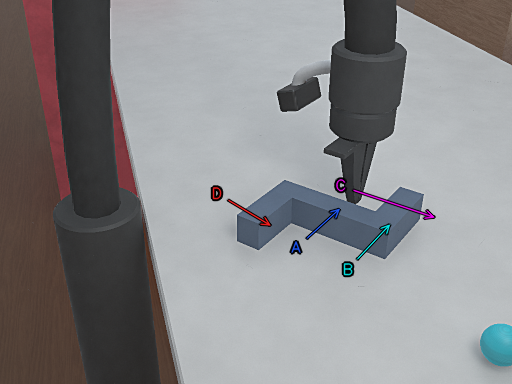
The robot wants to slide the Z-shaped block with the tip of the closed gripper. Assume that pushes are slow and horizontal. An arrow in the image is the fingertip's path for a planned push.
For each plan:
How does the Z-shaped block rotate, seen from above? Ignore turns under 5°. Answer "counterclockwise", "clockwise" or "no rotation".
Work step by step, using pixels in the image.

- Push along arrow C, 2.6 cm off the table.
Center of mass: (331, 217)
Path: (353, 190) to (433, 216)
Looking along the push, its line passes 4.6 cm left of the center of mass.
Pushing on the left turns it clockwise.
Answer: clockwise
